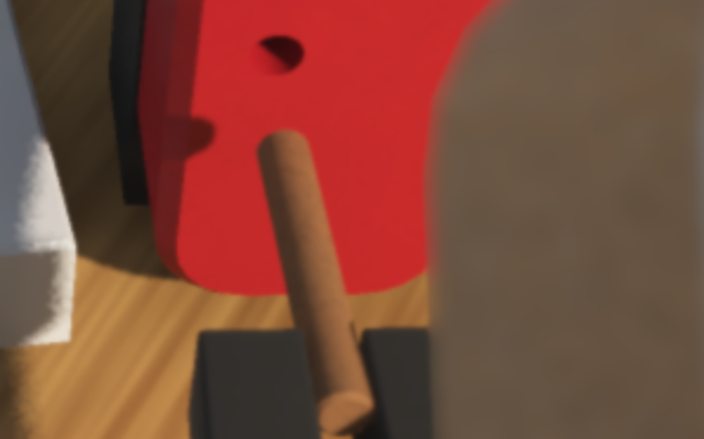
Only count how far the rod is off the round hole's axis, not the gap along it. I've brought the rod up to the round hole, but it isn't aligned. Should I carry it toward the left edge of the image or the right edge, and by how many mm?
The right edge, 1.0 mm

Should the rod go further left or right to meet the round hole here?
right

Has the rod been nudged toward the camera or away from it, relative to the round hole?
Away from it

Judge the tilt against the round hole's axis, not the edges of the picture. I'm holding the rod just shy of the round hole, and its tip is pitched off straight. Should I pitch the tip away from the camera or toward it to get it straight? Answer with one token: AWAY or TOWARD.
TOWARD

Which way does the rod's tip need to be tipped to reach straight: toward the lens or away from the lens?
Toward the lens, by 7°.

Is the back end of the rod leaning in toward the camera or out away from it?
toward
